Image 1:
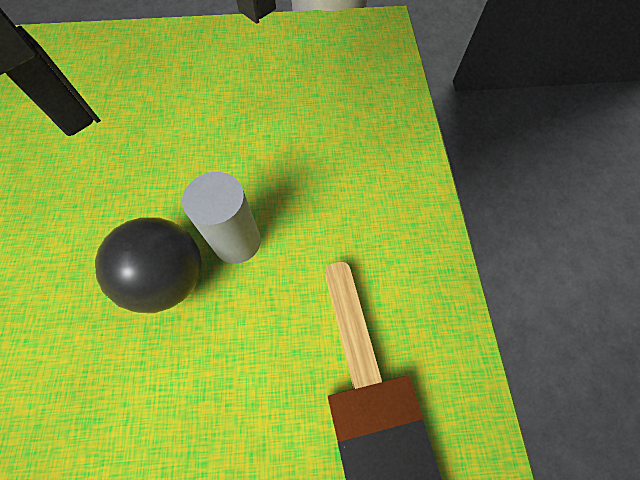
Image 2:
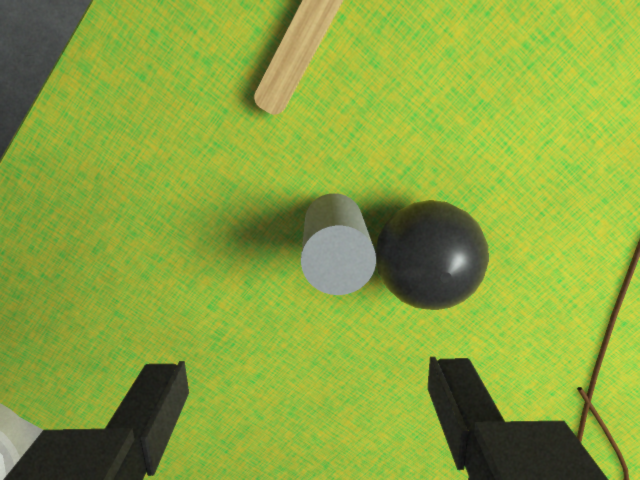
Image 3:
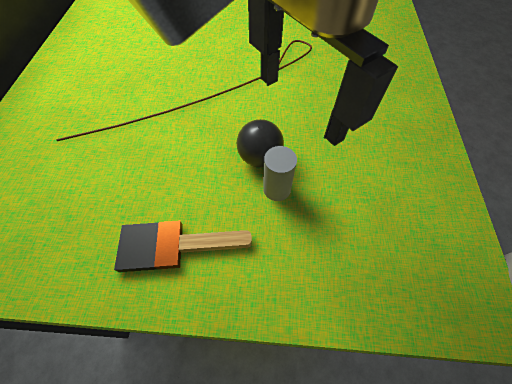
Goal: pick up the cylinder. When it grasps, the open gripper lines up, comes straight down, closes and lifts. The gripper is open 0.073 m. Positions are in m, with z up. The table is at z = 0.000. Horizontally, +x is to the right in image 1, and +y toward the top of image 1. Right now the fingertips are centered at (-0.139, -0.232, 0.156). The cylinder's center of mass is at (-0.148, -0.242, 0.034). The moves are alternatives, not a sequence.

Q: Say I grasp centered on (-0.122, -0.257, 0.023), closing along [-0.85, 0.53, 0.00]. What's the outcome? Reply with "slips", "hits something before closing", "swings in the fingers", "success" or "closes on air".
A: hits something before closing

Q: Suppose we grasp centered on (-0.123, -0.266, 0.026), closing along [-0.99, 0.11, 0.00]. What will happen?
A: A finger hits the cylinder on the way in.

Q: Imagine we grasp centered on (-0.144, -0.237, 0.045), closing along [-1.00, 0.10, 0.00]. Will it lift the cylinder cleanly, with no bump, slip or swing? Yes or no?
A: Yes

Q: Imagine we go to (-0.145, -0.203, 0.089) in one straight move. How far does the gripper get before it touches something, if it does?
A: All the way

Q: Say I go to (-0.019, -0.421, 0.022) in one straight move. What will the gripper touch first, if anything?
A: Nothing

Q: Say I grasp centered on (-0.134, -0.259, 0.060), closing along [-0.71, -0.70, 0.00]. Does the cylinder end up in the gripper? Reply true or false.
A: false

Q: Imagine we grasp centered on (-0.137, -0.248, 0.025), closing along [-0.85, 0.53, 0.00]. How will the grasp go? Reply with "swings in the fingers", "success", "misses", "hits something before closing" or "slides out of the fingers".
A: success

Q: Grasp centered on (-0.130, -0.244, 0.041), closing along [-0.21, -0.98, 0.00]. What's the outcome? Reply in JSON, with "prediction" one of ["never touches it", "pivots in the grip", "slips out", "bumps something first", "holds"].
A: {"prediction": "slips out"}

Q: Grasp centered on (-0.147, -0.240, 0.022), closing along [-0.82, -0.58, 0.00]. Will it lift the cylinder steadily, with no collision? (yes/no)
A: no

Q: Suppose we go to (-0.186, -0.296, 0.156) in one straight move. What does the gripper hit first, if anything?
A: Nothing
